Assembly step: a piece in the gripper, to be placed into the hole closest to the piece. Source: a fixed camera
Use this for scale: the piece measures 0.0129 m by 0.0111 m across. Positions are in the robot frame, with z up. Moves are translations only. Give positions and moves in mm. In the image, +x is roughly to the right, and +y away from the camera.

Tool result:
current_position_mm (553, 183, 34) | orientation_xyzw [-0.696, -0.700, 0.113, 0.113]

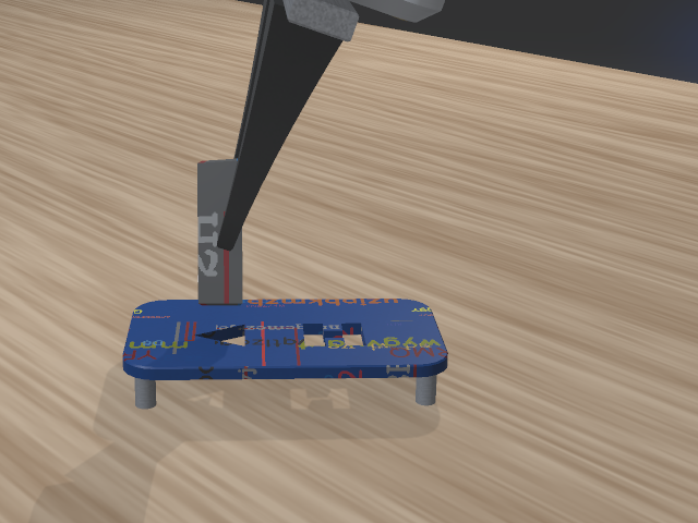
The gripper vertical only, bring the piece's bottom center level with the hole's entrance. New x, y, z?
(553, 183, 27)

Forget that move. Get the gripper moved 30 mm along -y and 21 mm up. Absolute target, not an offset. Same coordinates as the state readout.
(553, 153, 55)
